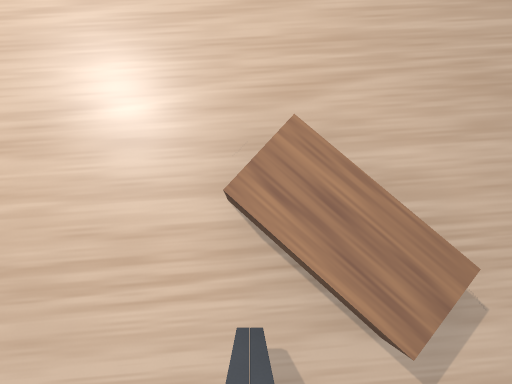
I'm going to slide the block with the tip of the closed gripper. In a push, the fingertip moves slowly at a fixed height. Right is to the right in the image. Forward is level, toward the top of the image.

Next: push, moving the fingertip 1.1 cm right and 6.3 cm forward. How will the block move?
It slides, and turns clockwise by about 25° (seen from above).
